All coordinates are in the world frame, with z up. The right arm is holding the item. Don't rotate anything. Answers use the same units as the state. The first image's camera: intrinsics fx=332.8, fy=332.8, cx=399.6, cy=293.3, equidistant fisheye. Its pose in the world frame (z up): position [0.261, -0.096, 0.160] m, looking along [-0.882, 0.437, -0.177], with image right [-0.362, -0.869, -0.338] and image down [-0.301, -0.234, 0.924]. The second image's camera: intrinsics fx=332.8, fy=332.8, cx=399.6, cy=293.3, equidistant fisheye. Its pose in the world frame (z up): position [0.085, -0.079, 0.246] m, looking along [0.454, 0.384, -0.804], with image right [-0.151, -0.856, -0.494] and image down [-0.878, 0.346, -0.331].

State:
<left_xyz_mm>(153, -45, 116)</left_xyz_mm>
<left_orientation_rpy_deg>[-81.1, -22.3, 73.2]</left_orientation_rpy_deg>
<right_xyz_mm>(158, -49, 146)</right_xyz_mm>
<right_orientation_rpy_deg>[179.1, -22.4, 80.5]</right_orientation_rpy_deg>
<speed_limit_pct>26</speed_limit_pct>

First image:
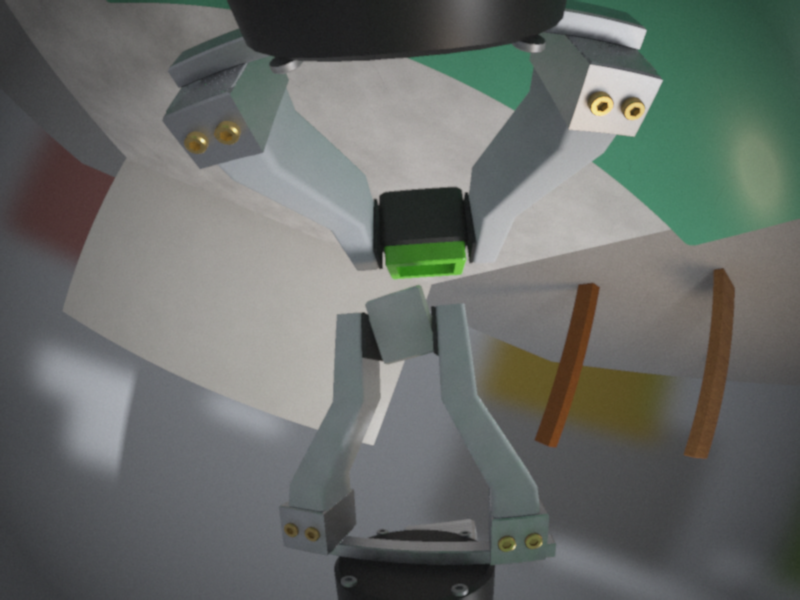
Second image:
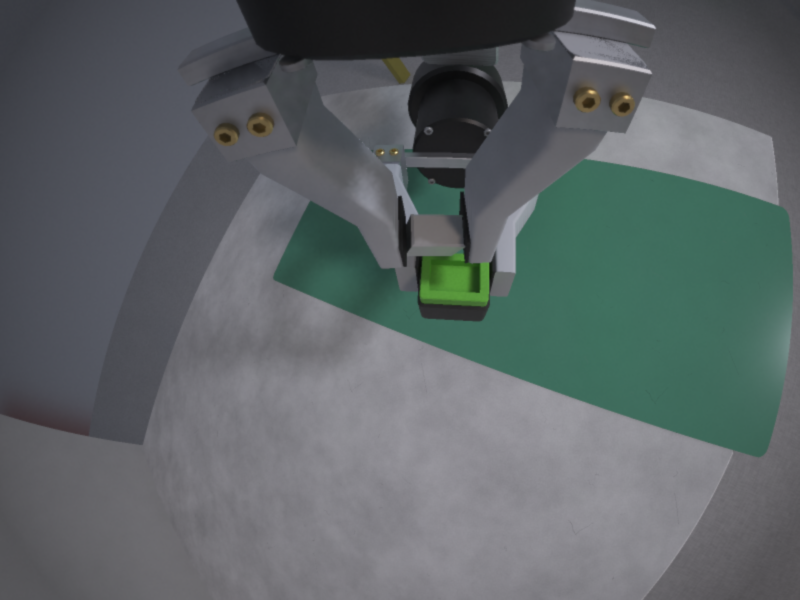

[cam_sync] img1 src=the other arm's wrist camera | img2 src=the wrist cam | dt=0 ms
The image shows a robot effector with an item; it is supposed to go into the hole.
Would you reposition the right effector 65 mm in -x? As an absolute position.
(93, -49, 146)
